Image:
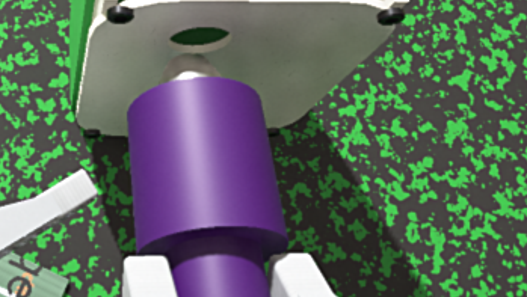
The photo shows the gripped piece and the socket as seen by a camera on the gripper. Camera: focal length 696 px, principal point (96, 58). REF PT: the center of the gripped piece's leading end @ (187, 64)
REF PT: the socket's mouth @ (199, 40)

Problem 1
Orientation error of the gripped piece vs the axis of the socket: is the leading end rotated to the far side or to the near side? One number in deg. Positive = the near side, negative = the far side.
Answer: -10
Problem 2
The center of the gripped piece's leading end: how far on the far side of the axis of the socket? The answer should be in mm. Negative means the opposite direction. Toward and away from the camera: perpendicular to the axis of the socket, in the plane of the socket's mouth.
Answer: -1
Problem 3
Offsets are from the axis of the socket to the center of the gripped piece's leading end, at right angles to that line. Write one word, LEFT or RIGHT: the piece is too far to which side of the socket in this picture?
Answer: LEFT
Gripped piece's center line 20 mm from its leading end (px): (198, 144)
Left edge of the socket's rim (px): (168, 43)
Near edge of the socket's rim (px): (198, 27)
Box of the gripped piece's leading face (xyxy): [166, 53, 208, 75]
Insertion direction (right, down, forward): [-0.03, -0.92, 0.39]
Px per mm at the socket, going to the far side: 1.8
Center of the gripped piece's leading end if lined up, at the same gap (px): (202, 64)
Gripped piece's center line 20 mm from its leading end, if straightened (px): (195, 150)
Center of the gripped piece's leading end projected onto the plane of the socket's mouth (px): (185, 40)
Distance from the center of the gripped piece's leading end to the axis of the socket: 3 mm
